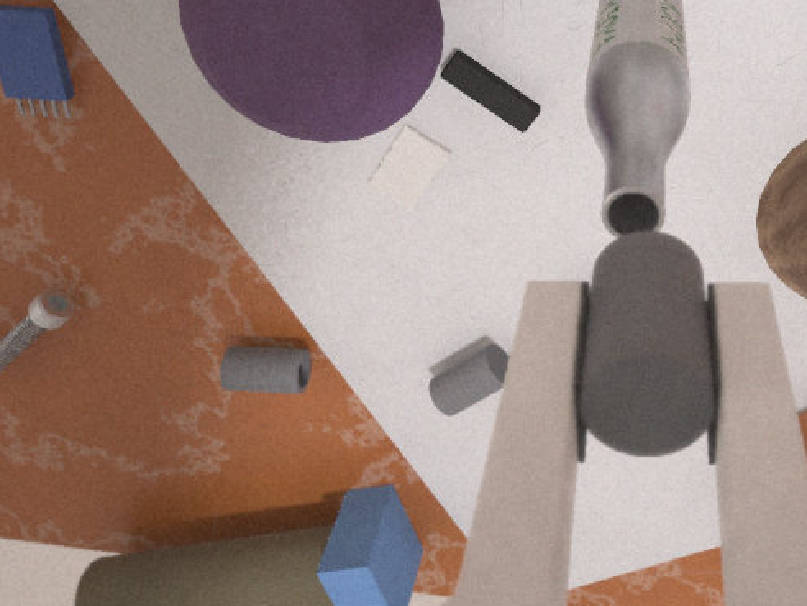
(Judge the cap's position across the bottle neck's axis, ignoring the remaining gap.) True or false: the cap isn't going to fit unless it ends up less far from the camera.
False
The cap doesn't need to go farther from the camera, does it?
Yes, it does.
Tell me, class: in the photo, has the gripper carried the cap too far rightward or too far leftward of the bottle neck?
It has carried it too far rightward.
